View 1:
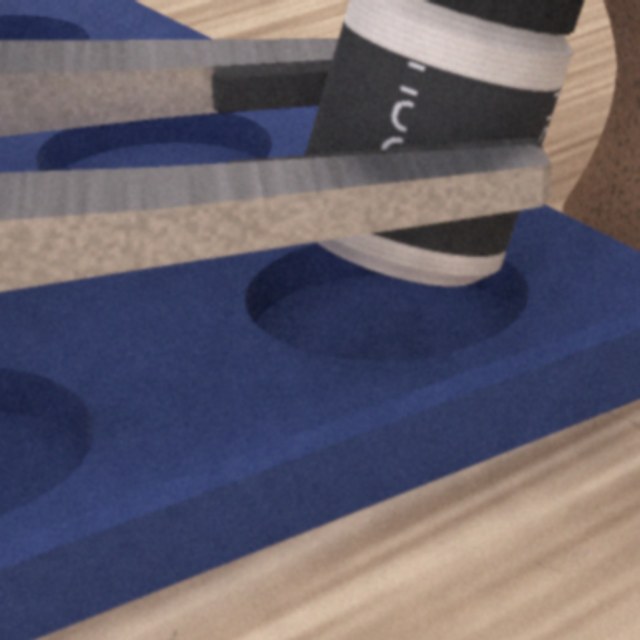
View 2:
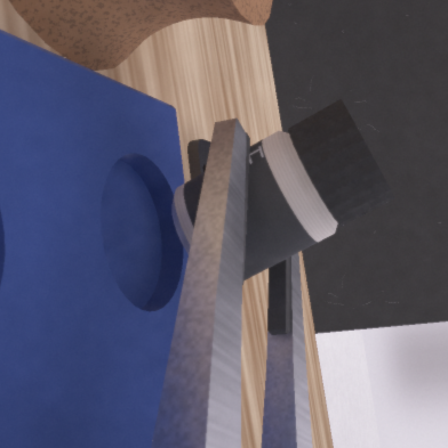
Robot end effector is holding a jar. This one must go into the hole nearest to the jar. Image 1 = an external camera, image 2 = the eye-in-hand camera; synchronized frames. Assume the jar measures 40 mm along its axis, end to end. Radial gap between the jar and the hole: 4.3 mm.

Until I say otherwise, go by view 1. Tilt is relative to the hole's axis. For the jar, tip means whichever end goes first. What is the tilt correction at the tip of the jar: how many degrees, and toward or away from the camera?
8.6° away from the camera
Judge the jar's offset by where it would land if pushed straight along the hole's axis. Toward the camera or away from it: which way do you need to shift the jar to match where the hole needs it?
Away
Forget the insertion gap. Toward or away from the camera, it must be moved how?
Away from the camera
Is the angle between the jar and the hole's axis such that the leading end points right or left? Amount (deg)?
Left, 18.1°
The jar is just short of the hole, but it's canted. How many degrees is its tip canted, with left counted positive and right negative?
+18.1°
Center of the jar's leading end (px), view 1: [391, 249]
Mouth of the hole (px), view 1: [386, 292]
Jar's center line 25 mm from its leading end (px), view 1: [460, 27]
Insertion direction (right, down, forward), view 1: [0.04, 0.87, 0.50]
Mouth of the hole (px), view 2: [147, 231]
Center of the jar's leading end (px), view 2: [199, 240]
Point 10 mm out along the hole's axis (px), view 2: [192, 224]
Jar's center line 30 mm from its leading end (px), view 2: [324, 172]
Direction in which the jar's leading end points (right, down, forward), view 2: [-0.87, 0.47, 0.15]
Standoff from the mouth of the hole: 8.5 mm
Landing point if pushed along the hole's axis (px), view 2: [162, 245]
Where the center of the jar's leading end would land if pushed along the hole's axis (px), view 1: [392, 318]
